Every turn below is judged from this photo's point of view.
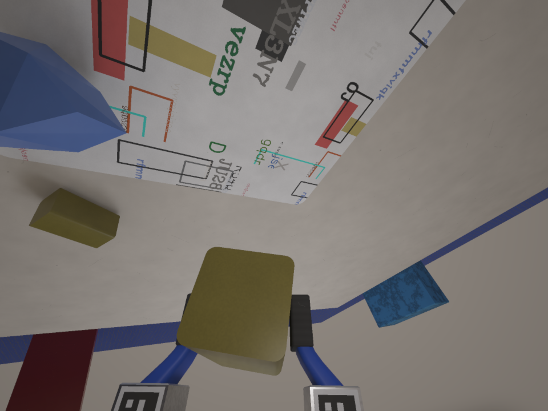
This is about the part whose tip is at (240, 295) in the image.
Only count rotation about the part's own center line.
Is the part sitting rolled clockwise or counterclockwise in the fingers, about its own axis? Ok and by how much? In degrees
Clockwise, 7.9°
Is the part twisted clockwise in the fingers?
Yes
